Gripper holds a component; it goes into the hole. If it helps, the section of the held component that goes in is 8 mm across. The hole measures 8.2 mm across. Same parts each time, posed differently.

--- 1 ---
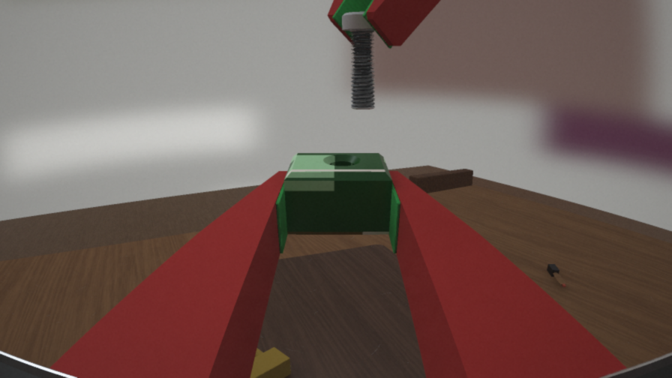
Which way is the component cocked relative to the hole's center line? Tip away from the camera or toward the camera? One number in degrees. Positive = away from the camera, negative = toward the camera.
-2

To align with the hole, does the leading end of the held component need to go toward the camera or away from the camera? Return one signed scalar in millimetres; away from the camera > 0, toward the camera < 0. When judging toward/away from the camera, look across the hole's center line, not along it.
-7.3

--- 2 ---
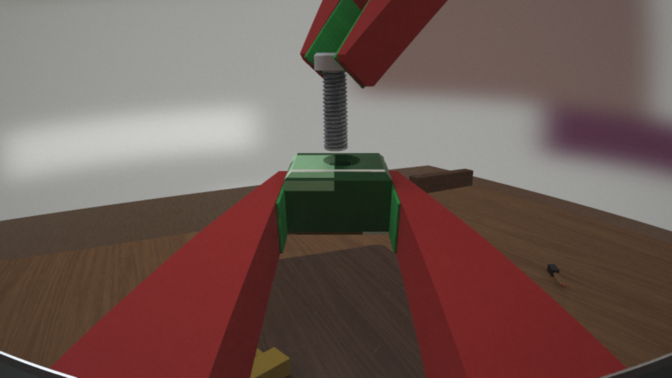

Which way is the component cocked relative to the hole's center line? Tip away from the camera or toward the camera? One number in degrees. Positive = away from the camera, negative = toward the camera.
-1

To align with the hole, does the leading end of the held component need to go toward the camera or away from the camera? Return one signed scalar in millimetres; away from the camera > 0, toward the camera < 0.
-3.4
